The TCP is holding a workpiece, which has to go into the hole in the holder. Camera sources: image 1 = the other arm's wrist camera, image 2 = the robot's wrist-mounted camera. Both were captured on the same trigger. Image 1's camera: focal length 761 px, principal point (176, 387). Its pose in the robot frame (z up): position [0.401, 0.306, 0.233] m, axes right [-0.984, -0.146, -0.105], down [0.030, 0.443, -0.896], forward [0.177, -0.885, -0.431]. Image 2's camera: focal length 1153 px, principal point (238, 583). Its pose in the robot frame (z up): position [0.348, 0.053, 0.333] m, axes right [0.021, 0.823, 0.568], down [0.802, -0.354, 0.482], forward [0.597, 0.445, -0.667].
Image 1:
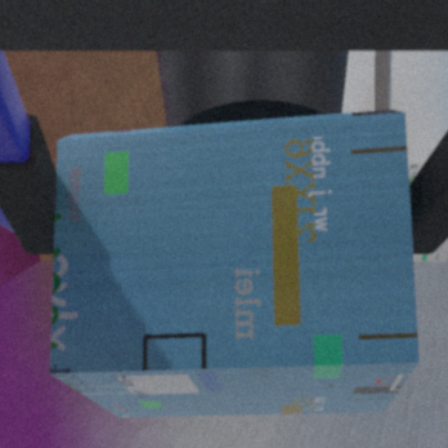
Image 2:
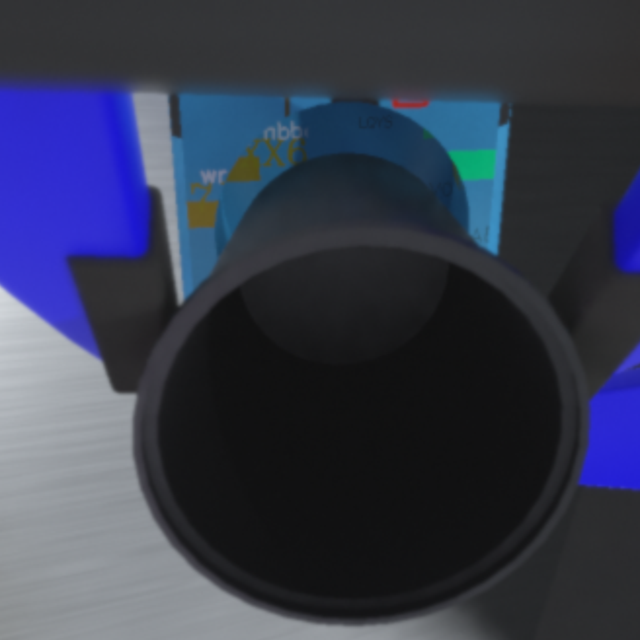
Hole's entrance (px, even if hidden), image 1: (265, 179)
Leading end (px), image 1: (253, 146)
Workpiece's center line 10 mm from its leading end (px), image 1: (252, 98)
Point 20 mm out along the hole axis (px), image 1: (263, 82)
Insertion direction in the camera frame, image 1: [0.00, 0.98, -0.18]
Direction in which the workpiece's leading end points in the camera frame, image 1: [0.00, 0.98, -0.19]
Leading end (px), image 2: (342, 266)
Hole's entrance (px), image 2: (341, 234)
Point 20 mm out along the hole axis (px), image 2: (346, 288)
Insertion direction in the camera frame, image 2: [0.04, -0.60, 0.80]
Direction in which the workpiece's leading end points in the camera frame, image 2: [0.04, -0.60, 0.80]
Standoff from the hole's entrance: 6.9 mm
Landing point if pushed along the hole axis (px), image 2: (340, 248)
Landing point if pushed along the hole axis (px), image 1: (254, 180)
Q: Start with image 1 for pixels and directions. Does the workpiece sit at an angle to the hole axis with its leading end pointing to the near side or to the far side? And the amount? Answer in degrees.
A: 0°
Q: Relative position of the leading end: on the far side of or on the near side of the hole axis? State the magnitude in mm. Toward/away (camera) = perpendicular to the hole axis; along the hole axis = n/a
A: 0.1 mm to the far side
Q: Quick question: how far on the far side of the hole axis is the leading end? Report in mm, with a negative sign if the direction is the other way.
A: +0.1
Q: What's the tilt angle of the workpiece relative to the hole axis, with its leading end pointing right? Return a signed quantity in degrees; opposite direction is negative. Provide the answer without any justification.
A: 0
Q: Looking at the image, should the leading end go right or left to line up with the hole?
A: Right
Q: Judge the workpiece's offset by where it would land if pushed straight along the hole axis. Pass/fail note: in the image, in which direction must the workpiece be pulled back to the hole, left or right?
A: Right
